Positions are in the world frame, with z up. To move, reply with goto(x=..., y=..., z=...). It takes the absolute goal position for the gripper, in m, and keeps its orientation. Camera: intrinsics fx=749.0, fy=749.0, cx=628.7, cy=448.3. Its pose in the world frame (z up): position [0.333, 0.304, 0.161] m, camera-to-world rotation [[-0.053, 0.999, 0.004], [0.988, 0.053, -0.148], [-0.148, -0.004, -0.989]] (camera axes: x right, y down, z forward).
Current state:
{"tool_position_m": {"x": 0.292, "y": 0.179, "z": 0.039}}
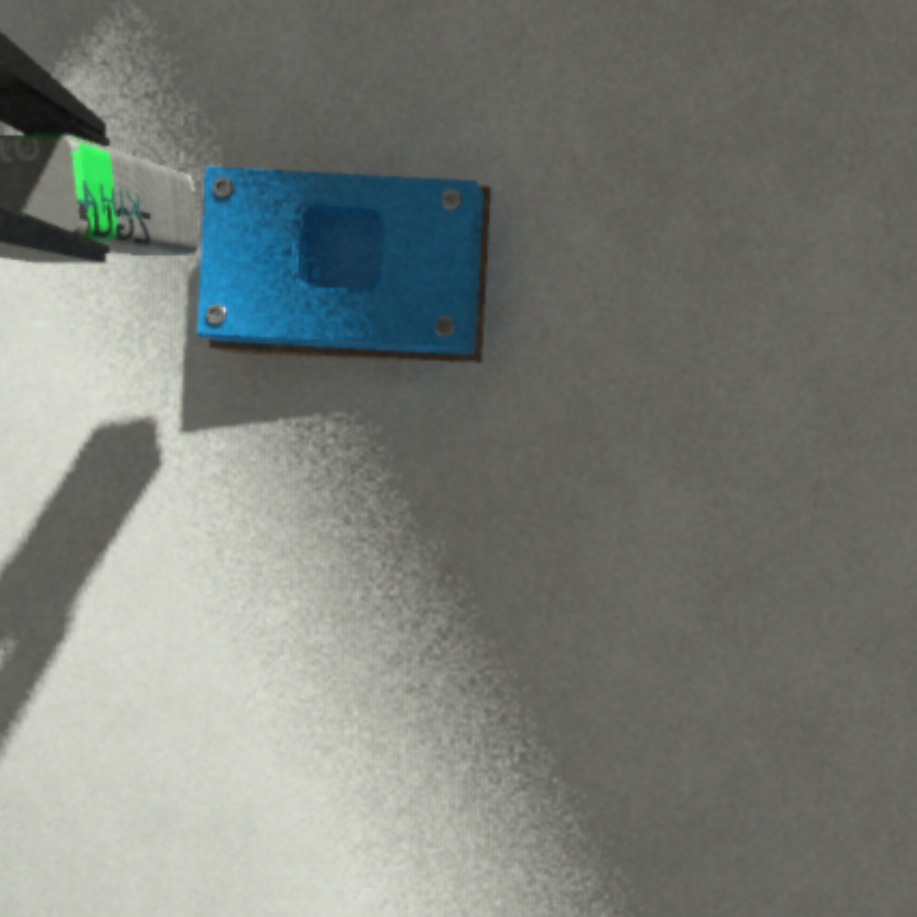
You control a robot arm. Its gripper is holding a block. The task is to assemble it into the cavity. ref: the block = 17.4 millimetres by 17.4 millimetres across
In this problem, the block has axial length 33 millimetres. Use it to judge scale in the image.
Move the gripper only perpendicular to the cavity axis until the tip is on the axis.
goto(x=0.292, y=0.210, z=0.034)
